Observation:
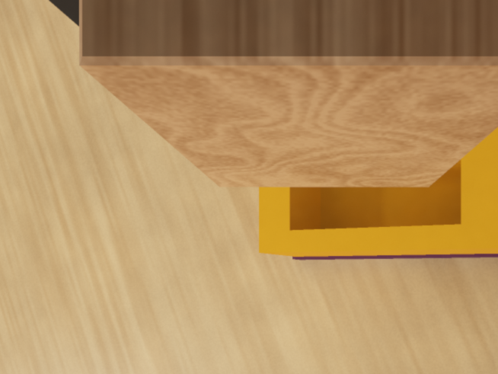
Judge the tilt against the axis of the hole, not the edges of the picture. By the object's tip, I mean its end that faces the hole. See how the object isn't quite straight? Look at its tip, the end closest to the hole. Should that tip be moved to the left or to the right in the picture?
Right
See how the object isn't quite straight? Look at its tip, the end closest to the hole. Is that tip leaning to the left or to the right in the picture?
Left
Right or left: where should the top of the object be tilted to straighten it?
left
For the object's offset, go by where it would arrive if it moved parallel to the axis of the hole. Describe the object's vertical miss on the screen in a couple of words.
Too far up
